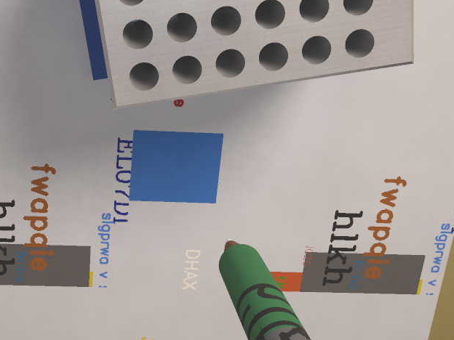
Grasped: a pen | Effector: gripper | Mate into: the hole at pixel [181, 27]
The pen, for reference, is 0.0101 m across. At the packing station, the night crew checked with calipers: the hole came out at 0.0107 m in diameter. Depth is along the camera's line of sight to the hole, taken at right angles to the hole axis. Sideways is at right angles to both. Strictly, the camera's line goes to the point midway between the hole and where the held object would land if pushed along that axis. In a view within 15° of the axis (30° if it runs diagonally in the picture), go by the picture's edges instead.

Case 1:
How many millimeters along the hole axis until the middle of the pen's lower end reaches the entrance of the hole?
Unclear when looking along the axis: roughly 64 to 90 mm. A look from the side would help.

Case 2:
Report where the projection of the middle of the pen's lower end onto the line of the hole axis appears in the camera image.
(220, 108)

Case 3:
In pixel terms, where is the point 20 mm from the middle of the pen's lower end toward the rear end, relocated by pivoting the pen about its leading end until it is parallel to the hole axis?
(242, 285)

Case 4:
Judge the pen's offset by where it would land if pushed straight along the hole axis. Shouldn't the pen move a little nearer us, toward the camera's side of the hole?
Yes

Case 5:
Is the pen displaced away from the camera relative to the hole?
Yes

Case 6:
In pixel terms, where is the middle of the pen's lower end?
(228, 240)

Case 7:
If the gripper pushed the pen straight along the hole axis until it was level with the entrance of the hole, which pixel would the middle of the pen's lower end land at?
(188, 123)

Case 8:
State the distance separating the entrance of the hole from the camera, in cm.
24.8 cm

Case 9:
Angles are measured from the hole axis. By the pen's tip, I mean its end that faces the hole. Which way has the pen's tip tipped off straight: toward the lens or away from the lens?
Away from the lens, by 10.4°.

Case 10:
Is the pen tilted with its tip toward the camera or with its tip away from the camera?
It's tilted 10.4° with its tip away from the camera.

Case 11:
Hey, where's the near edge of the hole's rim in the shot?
(176, 13)

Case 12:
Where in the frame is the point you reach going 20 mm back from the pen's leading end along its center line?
(243, 270)

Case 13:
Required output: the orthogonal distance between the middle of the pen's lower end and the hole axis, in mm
36.1
